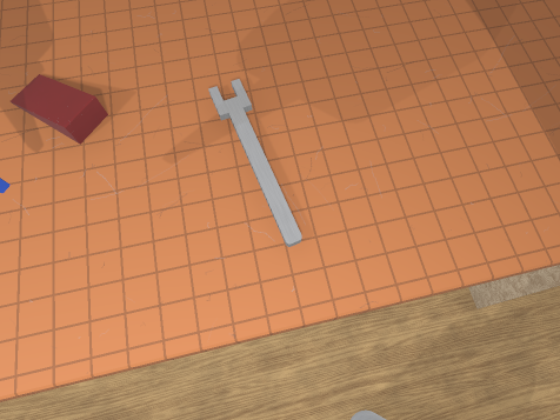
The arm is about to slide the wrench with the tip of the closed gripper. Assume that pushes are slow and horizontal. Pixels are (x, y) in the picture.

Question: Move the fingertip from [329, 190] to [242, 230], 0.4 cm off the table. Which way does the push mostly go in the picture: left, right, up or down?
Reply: left

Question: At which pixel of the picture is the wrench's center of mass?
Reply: [253, 151]

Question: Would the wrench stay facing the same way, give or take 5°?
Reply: No
